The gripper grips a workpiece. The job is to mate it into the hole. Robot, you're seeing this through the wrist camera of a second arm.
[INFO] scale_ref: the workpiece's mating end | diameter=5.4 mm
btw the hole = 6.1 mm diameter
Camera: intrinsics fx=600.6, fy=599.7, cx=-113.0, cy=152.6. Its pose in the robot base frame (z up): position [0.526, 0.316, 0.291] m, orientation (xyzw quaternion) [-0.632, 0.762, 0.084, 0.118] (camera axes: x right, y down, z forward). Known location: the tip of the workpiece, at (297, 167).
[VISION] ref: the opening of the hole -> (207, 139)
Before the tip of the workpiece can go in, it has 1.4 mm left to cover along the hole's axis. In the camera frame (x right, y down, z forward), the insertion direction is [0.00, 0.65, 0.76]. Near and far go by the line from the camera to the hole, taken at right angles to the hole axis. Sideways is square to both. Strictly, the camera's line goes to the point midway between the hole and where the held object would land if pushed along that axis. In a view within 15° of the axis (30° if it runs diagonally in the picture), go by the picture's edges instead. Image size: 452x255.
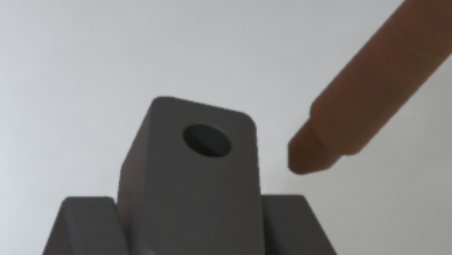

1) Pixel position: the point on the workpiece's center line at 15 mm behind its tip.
(373, 85)
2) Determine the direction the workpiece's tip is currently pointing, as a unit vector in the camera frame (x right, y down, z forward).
[-0.02, 0.62, 0.78]
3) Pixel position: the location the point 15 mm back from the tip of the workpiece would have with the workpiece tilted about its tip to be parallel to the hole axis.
(368, 81)
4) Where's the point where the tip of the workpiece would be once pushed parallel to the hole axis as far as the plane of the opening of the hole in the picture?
(291, 174)
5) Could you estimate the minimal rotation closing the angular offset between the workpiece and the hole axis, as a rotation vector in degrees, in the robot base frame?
[0, 2, 1]
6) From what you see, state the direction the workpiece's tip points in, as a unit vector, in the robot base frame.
[-0.55, 0.35, -0.76]
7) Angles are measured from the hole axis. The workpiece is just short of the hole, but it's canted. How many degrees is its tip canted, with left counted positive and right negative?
+2°
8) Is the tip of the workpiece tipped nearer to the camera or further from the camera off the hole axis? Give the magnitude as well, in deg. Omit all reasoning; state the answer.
1° further
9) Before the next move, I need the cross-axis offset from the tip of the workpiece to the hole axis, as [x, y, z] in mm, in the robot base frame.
[6.4, 8.5, -1.2]
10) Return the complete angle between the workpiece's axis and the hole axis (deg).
2
